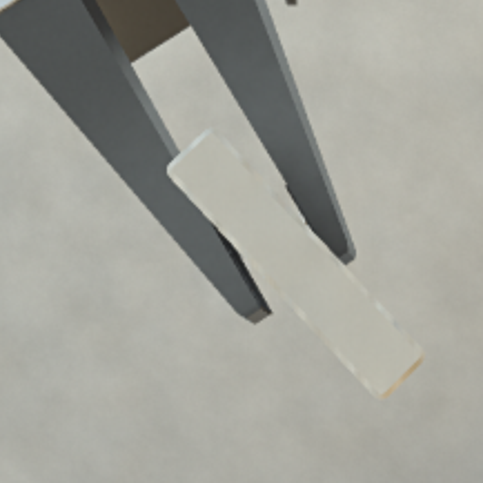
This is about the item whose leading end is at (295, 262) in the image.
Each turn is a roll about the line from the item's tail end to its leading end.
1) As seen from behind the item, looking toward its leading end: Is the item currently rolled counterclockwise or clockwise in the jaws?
clockwise
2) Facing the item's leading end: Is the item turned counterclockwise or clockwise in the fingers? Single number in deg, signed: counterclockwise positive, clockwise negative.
11
